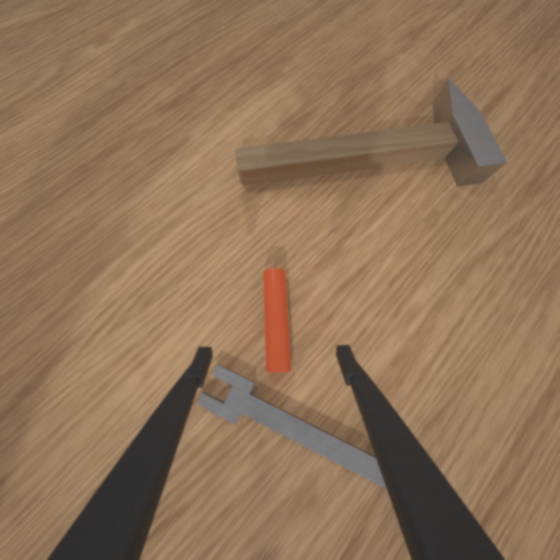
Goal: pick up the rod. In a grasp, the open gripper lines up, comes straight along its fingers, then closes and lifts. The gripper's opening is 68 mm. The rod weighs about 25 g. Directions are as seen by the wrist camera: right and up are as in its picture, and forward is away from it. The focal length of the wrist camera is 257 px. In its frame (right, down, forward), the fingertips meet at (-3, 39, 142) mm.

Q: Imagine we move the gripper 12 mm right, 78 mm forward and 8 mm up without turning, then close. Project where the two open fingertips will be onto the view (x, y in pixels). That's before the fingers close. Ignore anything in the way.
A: (251, 316) and (330, 316)

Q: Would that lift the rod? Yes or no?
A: Yes

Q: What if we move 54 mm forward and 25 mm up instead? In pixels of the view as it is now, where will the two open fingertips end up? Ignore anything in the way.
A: (231, 299) and (320, 298)

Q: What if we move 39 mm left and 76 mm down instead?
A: (142, 490) and (266, 487)
